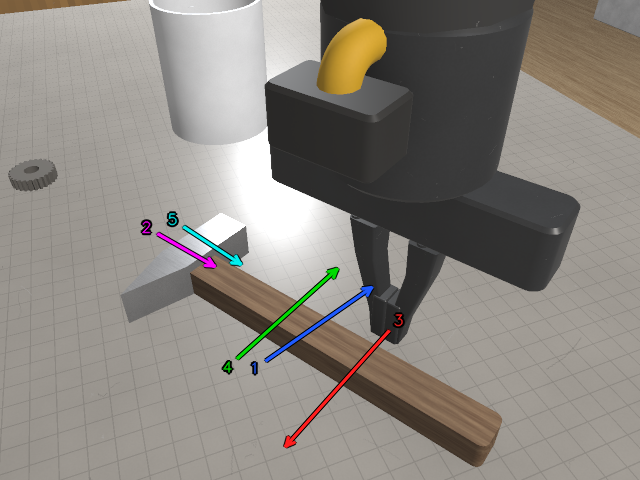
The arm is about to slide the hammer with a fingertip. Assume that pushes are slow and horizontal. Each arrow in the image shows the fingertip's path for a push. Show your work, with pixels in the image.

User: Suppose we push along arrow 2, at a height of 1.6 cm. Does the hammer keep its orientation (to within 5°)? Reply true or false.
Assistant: Center of mass: [209, 269]
Path: [158, 234] to [214, 266]
The line of the push goes through the center of mass.
That leaves almost no lever to turn it.
Answer: true
